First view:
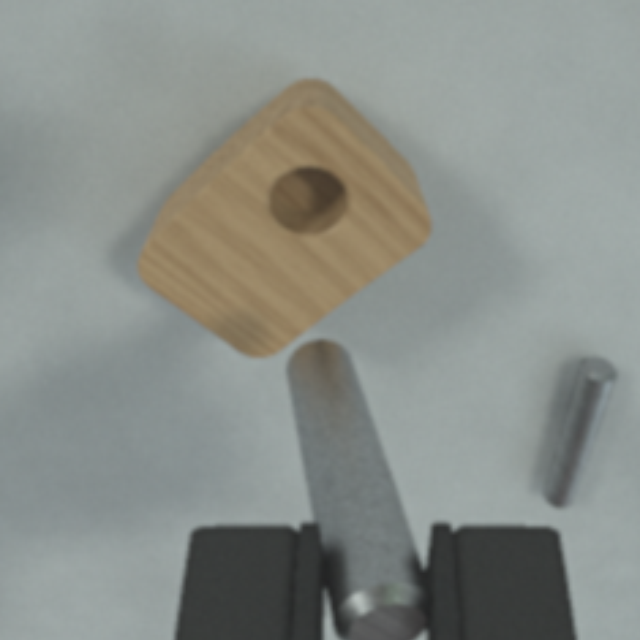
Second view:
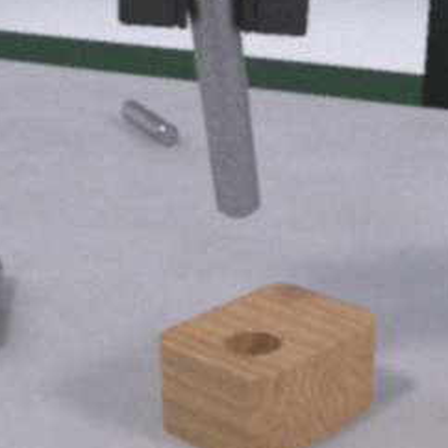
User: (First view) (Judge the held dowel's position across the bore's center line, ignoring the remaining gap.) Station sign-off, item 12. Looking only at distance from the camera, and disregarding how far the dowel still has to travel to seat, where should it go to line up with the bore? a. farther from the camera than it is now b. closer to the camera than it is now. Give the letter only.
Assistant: b
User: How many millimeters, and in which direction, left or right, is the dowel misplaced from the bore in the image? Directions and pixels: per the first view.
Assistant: 1.9 mm, right
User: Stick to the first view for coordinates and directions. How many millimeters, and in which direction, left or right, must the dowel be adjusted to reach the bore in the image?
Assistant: 1.9 mm, left
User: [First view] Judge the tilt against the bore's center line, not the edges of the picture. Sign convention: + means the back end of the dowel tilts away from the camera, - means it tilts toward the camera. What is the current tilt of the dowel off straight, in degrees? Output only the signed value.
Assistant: -8
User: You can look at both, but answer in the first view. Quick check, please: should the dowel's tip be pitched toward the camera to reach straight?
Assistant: Yes
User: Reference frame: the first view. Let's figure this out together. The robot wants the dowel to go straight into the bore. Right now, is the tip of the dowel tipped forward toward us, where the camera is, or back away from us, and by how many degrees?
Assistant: Back away from us, 8 degrees.
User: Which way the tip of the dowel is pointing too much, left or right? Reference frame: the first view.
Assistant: It points too much to the left.
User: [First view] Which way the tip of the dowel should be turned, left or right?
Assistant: It should be turned to the right.
